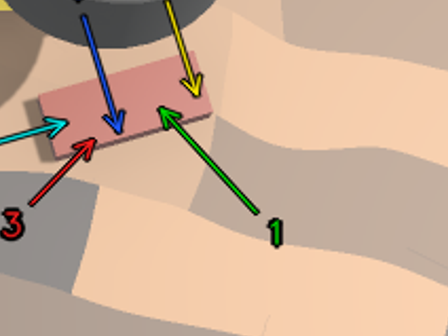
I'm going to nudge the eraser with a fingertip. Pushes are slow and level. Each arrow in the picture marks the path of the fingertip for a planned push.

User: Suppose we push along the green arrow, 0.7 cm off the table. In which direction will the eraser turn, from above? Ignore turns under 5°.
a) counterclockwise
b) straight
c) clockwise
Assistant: a
